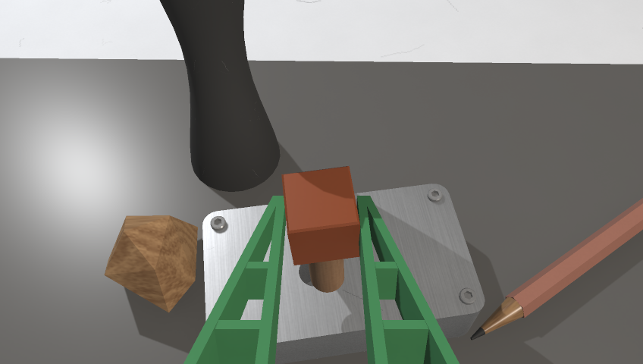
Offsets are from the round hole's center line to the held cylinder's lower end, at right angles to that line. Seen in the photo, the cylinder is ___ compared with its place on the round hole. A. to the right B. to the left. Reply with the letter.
A

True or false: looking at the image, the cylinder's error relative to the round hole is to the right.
True

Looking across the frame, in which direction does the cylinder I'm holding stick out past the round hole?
To the right.

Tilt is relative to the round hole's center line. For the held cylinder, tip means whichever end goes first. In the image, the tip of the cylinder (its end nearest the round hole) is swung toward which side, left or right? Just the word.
right

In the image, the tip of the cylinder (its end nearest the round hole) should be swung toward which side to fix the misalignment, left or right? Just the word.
left

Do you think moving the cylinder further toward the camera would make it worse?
Yes

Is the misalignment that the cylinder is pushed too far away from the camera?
No

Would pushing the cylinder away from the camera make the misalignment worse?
No
